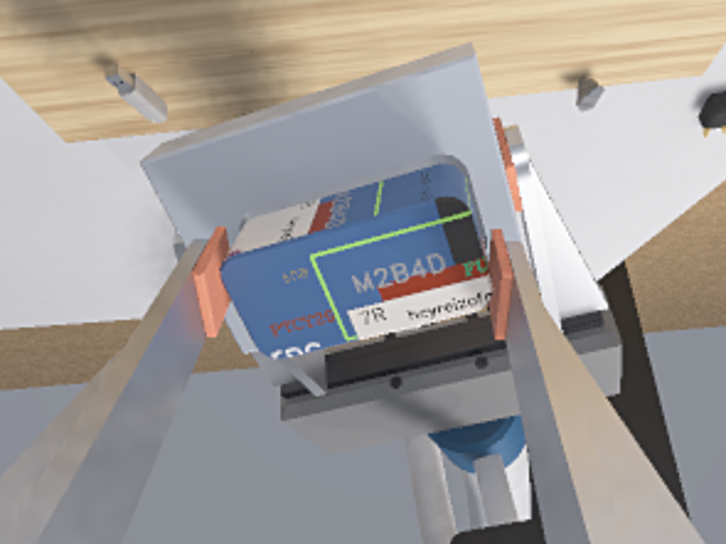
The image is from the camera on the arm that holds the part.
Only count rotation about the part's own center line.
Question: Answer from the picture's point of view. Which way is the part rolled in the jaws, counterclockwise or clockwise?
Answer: counterclockwise
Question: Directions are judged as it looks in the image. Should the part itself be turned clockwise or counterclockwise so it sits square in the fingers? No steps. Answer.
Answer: clockwise
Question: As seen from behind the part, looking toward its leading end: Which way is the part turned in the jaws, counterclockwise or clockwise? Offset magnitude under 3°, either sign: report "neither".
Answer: counterclockwise
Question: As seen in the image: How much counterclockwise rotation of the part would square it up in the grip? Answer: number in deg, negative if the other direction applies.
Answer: -18
